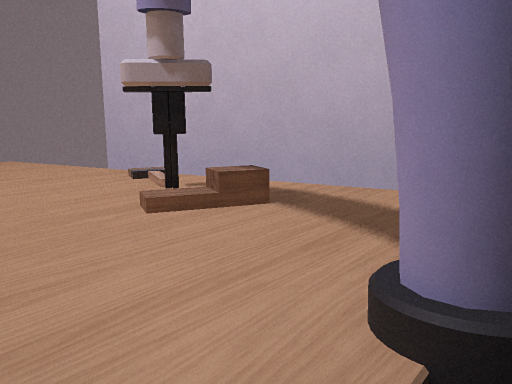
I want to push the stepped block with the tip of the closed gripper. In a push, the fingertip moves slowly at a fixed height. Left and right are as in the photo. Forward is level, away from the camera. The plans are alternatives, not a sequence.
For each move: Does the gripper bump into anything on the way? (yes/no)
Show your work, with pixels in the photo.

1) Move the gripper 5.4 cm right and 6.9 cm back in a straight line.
Path of the gripper's tip: (172, 187) to (210, 195)
Height above the table: 1.1 cm to 1.1 cm
After 3.7 cm, a finger hits the stepped block at (193, 187).
Answer: yes

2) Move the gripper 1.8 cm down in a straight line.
Path of the gripper's tip: (172, 187) to (172, 202)
Height above the table: 1.1 cm to -0.7 cm
After 1.3 cm, a finger hits the table at (173, 196).
Answer: yes

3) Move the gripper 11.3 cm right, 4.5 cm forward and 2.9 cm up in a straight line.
Path of the gripper's tip: (172, 187) to (262, 159)
Height above the table: 1.1 cm to 4.0 cm
Nothing is in the way.
Answer: no

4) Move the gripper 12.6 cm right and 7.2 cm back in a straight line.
Path of the gripper's tip: (172, 187) to (276, 195)
Height above the table: 1.1 cm to 1.1 cm
After 4.5 cm, a finger hits the stepped block at (209, 167).
Answer: yes
